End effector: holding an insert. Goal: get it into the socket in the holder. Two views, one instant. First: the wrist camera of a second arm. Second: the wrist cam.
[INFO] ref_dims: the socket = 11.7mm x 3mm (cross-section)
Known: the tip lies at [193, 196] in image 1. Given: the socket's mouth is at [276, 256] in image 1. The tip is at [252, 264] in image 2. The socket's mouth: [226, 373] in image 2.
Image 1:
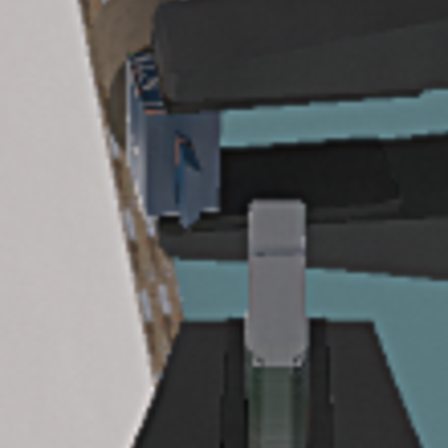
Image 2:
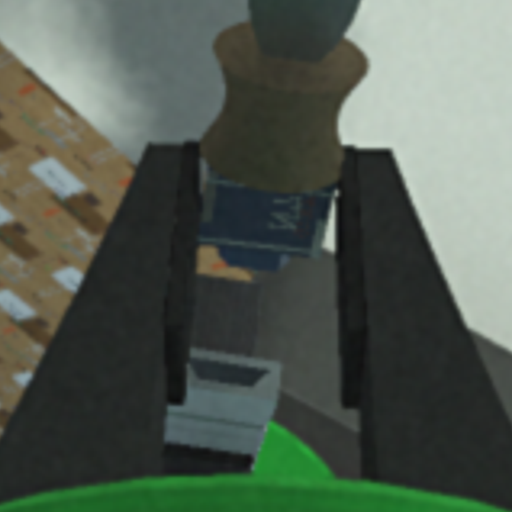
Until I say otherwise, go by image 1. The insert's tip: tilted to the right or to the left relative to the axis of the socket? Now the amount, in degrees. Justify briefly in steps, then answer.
Tip at [193, 196]
30 mm back along its center line: [147, 57]
If it were straight, that would be at [202, 60]
The difference has a component of 54.4 px to the left
At about 7.8 px/mm, that's 54.4 / 7.8 = 7.0 mm
Its tail end leans asin(7.0 / 30) = 13° that way, so its tip points to the right
Final answer: right, 13°
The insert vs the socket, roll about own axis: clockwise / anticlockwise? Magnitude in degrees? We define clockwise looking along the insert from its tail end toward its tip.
anticlockwise, 3°
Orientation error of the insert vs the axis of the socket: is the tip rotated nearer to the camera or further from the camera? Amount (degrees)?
further, 1°
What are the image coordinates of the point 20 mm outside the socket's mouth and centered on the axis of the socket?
[276, 152]
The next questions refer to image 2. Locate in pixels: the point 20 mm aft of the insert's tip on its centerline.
[274, 145]
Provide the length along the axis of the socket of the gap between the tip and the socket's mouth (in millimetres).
12.1 mm
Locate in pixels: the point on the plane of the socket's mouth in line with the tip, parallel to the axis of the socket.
[240, 311]
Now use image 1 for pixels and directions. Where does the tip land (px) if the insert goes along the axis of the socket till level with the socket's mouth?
[188, 262]
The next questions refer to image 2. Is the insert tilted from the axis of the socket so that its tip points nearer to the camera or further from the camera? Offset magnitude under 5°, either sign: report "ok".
nearer
